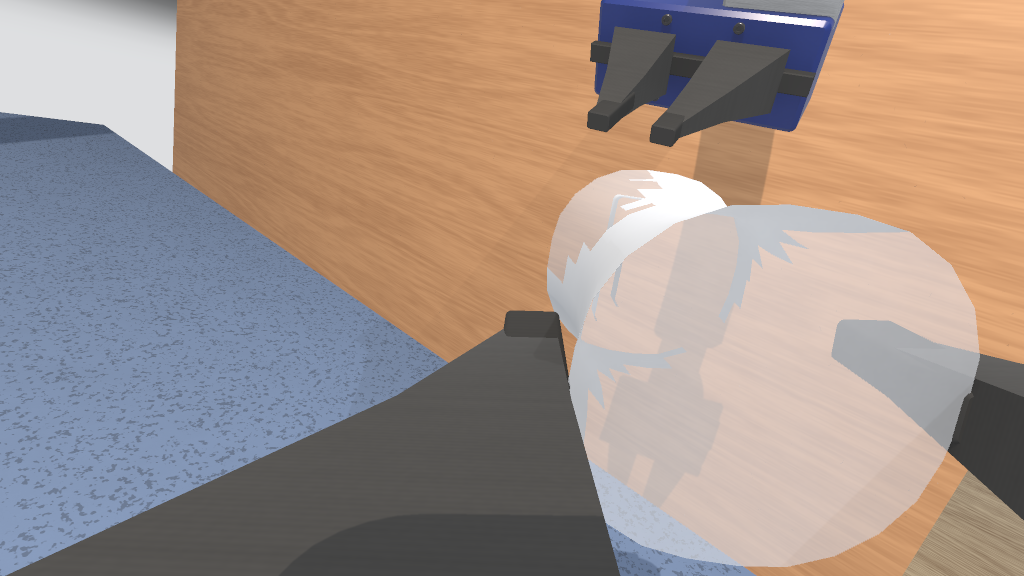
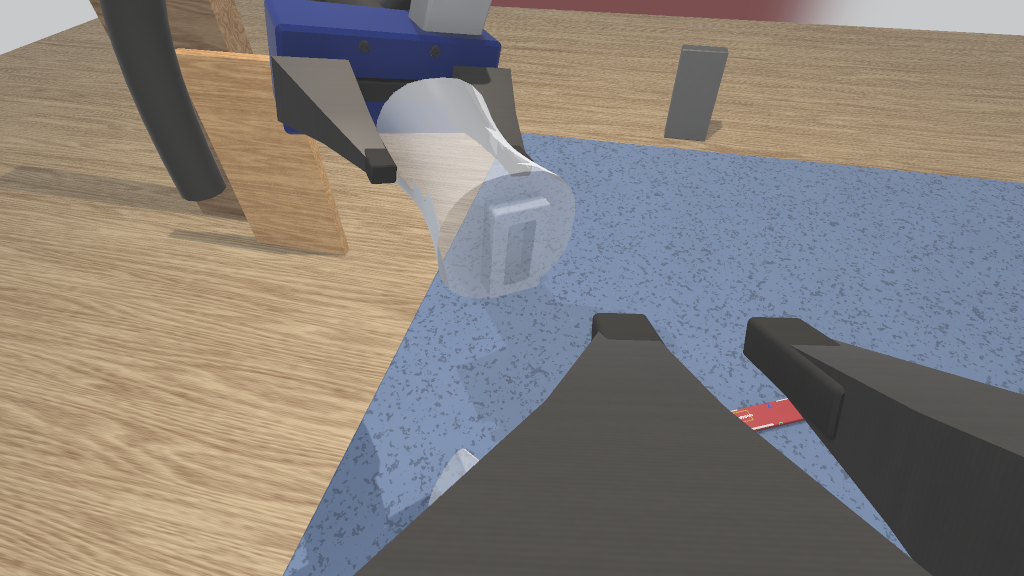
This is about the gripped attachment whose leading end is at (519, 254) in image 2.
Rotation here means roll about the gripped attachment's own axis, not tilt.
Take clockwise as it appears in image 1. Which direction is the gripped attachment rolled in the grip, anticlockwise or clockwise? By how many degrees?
7.3° clockwise

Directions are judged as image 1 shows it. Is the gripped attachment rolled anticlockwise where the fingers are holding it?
No

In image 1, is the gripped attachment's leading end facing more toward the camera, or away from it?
Away

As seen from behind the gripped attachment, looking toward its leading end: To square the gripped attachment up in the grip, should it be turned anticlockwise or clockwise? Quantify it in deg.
7.3° anticlockwise
